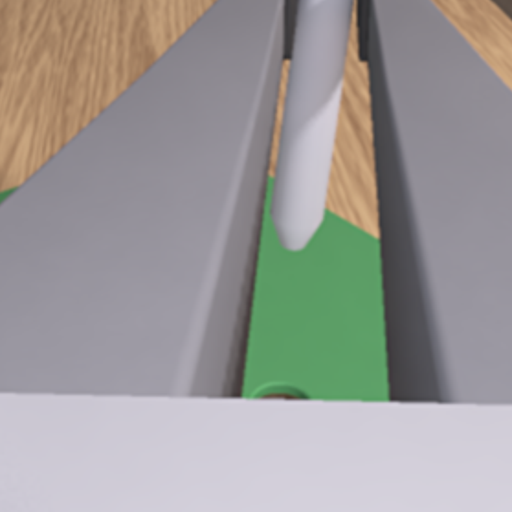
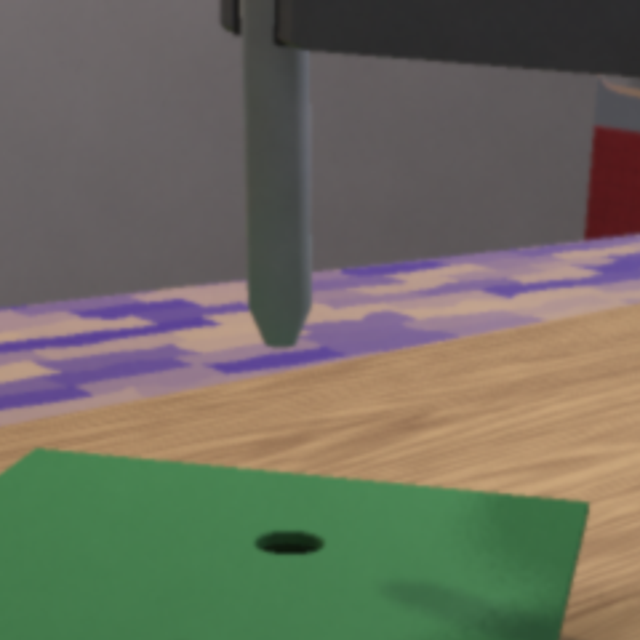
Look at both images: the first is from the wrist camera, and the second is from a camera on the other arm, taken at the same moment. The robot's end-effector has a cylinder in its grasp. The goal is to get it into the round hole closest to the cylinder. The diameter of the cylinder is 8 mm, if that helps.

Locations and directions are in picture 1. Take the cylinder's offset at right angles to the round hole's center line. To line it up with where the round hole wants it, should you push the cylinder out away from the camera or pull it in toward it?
Pull in
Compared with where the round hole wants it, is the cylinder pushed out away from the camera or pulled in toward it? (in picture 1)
Pushed out
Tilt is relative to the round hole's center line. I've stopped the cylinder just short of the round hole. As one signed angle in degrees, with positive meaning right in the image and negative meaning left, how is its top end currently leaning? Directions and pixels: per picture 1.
3°
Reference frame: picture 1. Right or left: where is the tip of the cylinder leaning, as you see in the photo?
left
